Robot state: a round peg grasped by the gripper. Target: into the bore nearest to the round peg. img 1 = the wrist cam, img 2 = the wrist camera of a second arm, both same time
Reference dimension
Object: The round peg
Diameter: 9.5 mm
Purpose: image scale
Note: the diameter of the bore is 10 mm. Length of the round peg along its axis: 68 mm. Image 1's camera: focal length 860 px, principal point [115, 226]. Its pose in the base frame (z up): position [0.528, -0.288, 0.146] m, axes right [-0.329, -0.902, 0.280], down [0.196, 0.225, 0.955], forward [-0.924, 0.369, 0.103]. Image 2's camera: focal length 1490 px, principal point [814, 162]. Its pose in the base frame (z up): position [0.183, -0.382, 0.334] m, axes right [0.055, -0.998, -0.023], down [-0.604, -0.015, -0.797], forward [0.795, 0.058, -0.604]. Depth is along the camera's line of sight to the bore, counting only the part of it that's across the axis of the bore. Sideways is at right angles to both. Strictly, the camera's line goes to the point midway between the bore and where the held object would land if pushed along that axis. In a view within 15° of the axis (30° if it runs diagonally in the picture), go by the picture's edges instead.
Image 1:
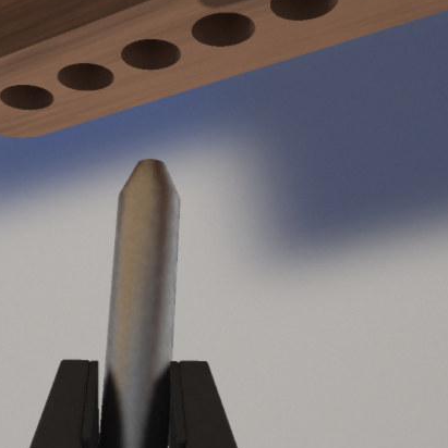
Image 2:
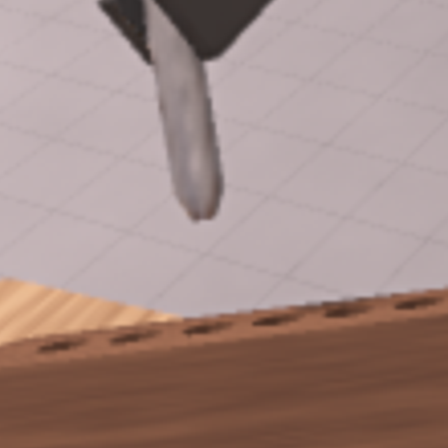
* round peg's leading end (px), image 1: [151, 165]
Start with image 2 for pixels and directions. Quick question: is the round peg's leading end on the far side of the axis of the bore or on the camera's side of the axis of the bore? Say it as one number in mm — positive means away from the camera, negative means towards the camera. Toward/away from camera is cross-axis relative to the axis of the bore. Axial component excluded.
2
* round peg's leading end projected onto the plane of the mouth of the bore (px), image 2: [220, 324]
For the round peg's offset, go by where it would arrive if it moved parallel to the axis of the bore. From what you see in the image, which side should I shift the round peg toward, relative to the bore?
The left
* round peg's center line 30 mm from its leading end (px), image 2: [179, 67]
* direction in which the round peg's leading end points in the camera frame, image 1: [0.07, -0.93, 0.36]
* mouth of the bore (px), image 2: [207, 328]
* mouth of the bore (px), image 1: [150, 54]
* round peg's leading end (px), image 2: [204, 219]
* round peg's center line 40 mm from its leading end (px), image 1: [134, 427]
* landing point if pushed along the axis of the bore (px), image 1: [151, 45]
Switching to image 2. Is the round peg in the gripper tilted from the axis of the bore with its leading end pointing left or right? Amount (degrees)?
right, 1°
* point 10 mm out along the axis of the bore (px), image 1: [150, 109]
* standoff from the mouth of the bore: 21 mm
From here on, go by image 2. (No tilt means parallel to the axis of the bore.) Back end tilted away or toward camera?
away
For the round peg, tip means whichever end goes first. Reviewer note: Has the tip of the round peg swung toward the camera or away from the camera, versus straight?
The tip has swung 4° toward the camera.
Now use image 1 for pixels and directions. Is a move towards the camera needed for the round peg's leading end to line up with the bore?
no
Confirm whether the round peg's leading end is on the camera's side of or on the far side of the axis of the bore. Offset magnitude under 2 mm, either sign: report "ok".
camera's side
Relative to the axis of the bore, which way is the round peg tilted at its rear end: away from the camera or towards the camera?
towards
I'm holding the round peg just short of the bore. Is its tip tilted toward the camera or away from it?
Away from the camera.
